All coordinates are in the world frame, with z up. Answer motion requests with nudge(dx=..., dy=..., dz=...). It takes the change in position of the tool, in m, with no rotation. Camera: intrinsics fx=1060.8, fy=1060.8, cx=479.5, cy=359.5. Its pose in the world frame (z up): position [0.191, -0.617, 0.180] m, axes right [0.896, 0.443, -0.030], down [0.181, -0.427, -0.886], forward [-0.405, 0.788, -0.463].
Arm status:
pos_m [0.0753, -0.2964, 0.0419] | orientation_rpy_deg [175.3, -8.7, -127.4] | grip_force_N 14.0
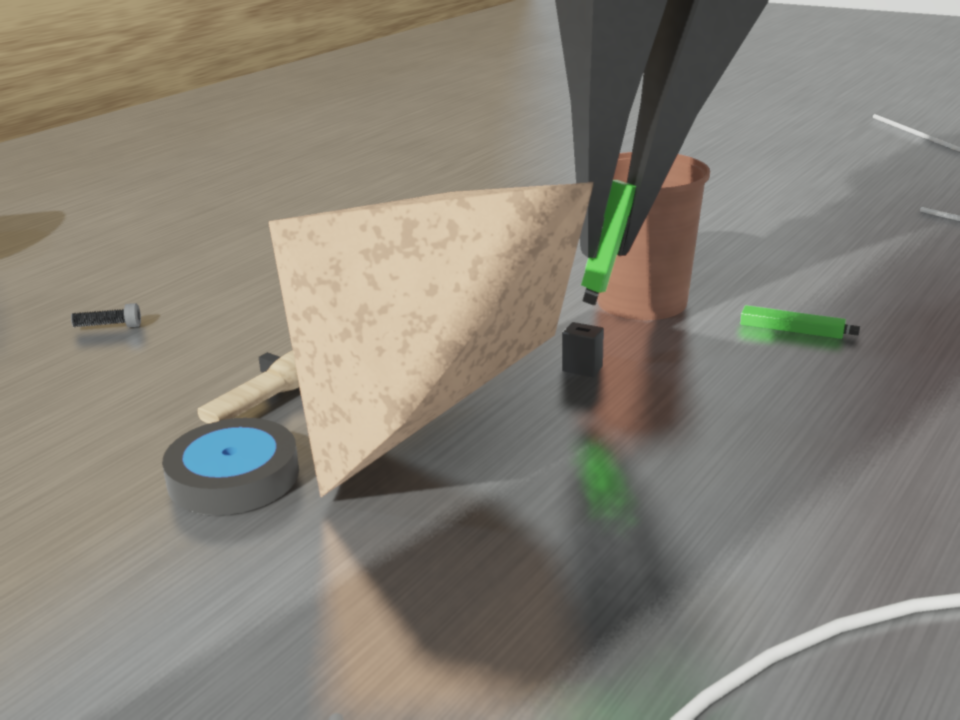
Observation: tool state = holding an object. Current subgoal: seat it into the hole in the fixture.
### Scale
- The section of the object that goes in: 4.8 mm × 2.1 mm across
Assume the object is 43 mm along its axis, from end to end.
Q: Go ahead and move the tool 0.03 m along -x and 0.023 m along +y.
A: nudge(dx=-0.0300, dy=0.0230, dz=0.0000)
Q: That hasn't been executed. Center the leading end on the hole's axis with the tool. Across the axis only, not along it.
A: nudge(dx=-0.0018, dy=-0.0005, dz=0.0000)
